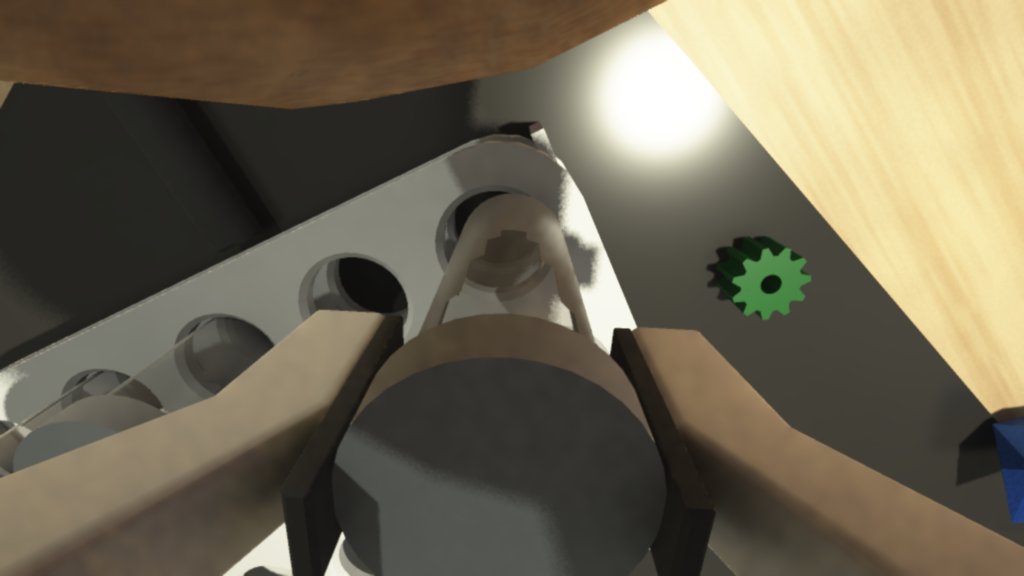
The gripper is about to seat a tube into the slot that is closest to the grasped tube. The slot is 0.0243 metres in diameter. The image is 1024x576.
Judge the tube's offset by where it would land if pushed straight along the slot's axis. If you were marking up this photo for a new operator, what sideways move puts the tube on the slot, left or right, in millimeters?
Left, 3.7 mm
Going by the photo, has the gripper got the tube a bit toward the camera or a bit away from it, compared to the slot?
A bit toward the camera, 1.4 mm.
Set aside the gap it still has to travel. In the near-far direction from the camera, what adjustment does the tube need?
Move it farther from the camera.
